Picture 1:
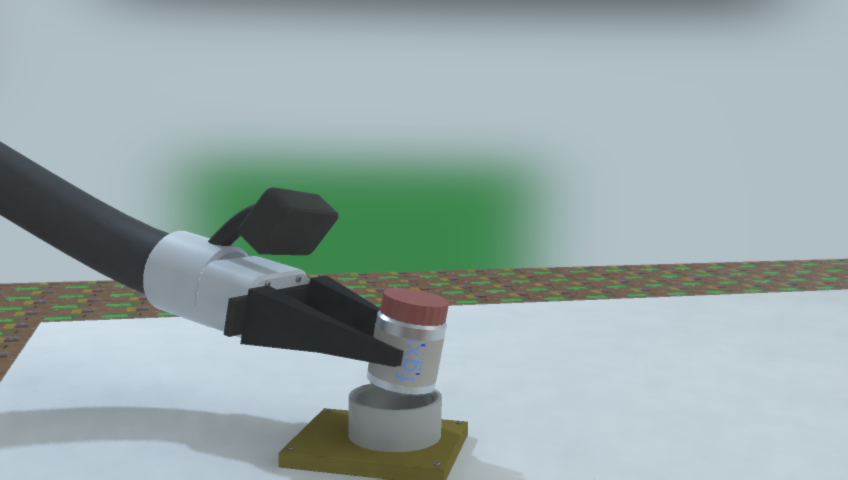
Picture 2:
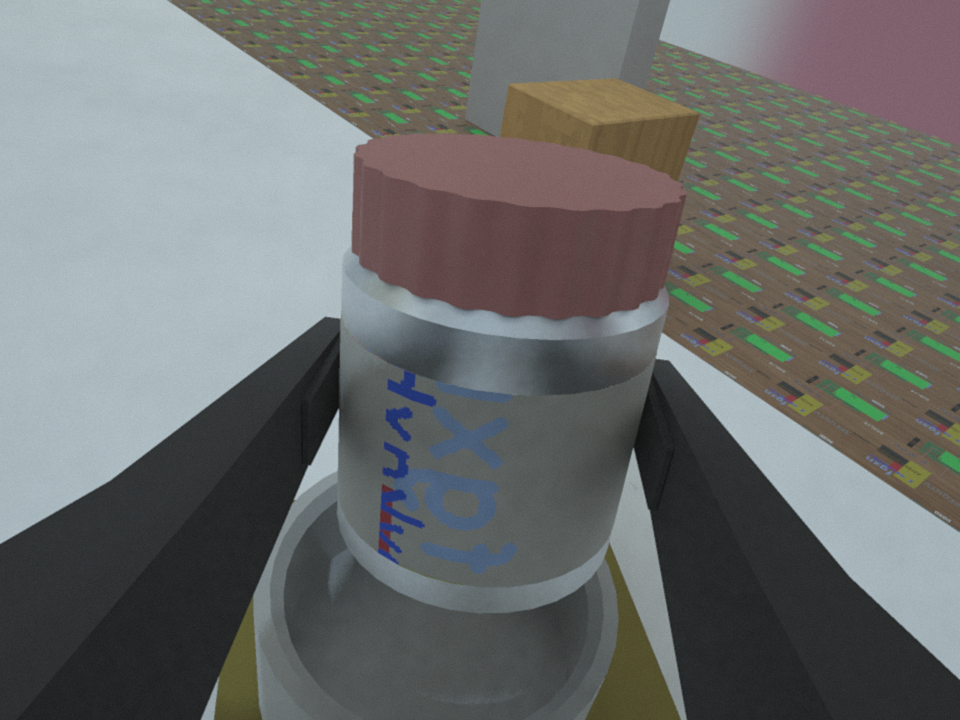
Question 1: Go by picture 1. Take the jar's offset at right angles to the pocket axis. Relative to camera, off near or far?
Near
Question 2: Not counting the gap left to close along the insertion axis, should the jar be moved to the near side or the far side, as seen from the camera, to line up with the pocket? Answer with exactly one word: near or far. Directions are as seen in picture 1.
far
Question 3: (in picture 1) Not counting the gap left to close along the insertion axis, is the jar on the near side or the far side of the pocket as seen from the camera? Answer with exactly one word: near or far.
near
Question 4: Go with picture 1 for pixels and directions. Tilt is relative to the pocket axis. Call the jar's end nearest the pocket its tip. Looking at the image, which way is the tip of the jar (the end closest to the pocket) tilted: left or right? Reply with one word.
left
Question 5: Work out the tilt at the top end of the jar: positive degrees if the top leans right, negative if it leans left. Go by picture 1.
+9°
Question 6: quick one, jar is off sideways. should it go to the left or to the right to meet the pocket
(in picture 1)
to the left
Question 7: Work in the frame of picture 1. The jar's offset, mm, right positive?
3.0 mm
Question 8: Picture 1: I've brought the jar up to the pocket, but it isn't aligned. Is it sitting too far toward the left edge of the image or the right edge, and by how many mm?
The right edge, 3.0 mm
